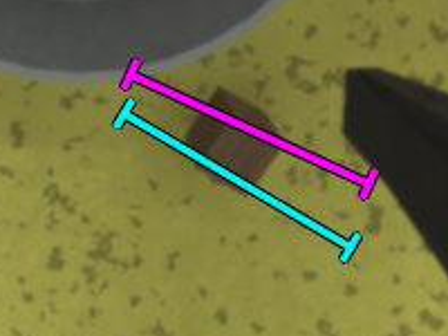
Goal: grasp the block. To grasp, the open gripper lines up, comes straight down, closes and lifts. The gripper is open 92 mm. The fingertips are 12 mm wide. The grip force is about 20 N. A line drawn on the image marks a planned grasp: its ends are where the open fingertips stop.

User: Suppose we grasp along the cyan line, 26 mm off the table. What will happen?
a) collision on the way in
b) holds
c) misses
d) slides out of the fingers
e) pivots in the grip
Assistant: c
